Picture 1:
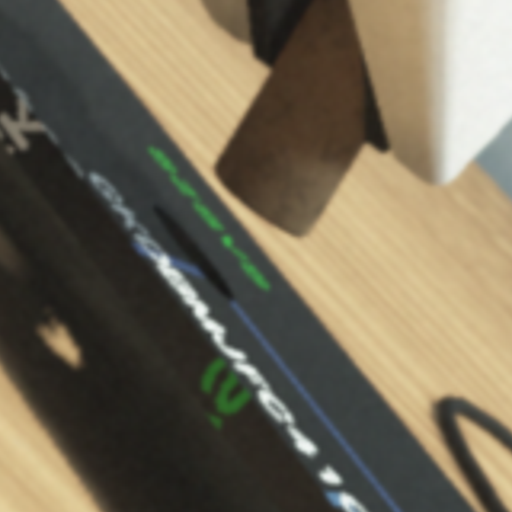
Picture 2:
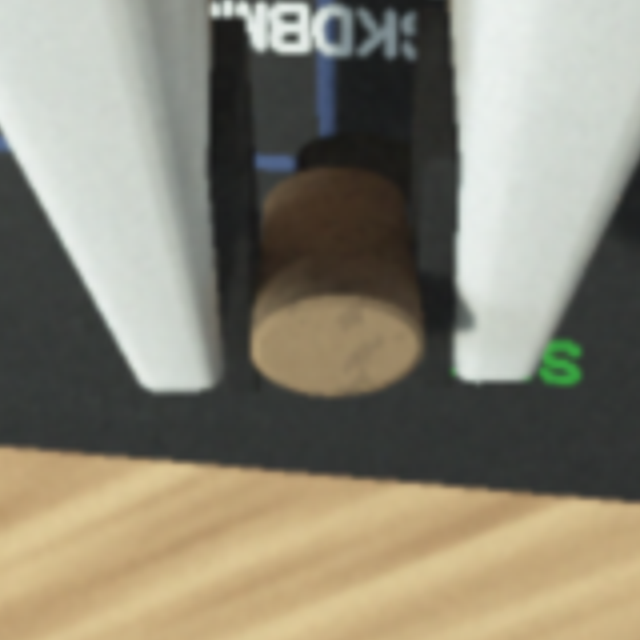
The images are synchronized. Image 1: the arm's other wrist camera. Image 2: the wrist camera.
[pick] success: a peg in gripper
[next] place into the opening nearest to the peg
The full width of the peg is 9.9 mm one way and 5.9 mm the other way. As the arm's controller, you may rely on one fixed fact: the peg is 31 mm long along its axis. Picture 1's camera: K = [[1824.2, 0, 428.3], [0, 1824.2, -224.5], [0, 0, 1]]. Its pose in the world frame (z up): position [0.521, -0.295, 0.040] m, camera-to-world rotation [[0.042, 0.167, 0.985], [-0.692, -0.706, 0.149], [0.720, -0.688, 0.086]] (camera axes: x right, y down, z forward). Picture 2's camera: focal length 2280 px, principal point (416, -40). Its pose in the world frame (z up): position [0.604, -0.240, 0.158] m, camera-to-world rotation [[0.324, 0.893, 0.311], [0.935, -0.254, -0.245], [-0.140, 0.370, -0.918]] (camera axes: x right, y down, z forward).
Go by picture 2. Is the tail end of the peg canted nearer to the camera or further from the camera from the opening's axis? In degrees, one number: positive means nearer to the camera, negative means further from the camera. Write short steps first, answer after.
If it were straight, the peg would be seen about 30° from end-on
It's seen about 15° from end-on
Its tail end leans 30 - 15 = 15° nearer to the camera, so its tip points further from the camera
Final answer: 15
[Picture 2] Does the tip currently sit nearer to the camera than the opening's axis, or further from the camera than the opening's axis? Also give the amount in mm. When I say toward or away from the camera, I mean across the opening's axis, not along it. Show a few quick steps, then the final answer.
Picture 2: tip at (335, 206), opening at (363, 170)
Picture 1: tip at (258, 204), opening at (194, 253)
Let g be the gap along the axis, d the offset away from picture 2's camera, and s the offset to the right in picture 2
s ≈ -1.0 mm
In picture 2 it looks 3.0 mm out along the axis: 0.48 g + 0.88 d + 0.01 s = 3.0
In picture 1 it looks 6.1 mm out along the axis: 0.98 g + 0.14 d + 0.12 s = 6.1
Solving: g = 6.4 mm, d = 0.0 mm
Final answer: 0.0 mm
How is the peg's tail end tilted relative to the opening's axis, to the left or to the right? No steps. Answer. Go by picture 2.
right
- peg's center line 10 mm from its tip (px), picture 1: (323, 96)
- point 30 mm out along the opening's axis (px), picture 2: (283, 398)
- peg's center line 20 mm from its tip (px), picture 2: (337, 292)
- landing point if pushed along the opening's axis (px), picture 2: (350, 165)
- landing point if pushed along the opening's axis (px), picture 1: (199, 261)
